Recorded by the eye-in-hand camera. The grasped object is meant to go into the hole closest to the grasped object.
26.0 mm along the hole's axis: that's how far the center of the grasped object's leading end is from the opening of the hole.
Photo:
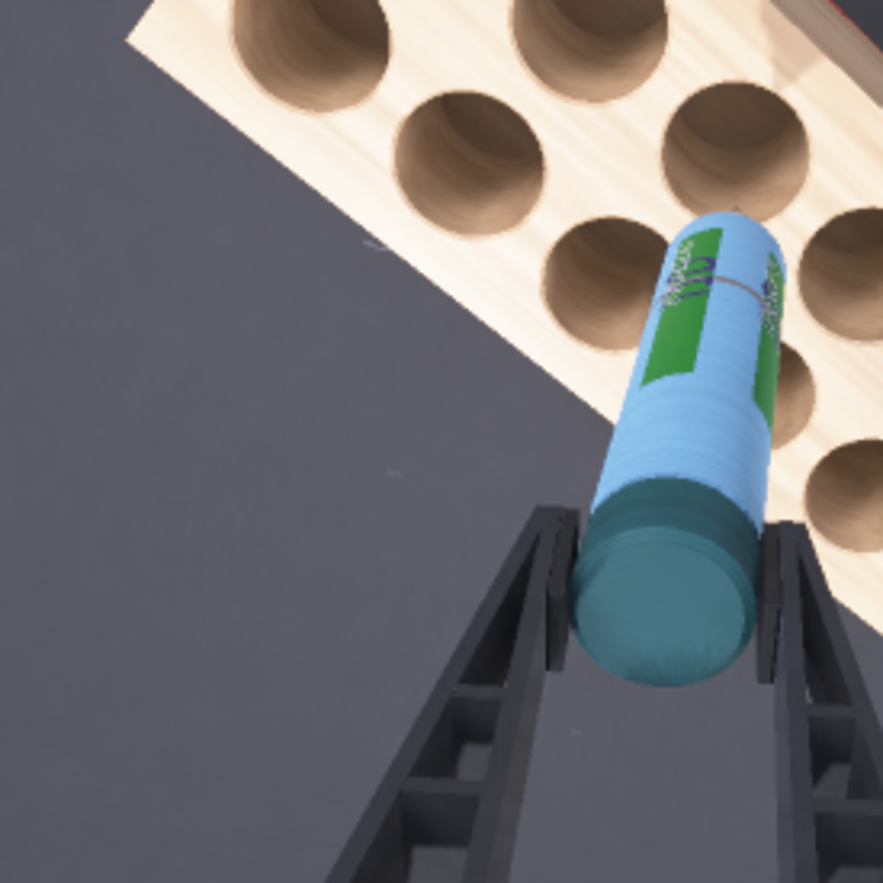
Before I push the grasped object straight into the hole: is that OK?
Not yet. Tilt the grasped object's tail end 3.2° to the right, pivoting on its leading end. Then guide it straight in.
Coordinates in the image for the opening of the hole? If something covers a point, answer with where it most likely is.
(736, 157)
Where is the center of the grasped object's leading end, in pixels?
(736, 212)
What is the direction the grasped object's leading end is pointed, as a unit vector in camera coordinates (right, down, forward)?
[0.02, -0.49, 0.87]
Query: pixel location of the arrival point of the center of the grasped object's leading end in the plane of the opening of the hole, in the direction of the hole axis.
(737, 160)
